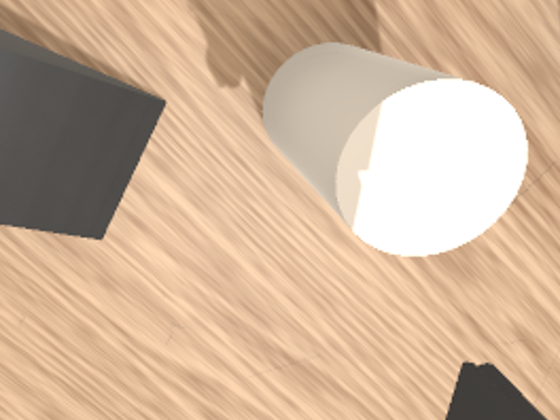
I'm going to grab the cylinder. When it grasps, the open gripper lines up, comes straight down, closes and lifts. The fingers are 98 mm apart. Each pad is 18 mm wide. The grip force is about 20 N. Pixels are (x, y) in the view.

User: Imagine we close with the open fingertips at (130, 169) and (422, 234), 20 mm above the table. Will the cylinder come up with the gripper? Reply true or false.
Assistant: false
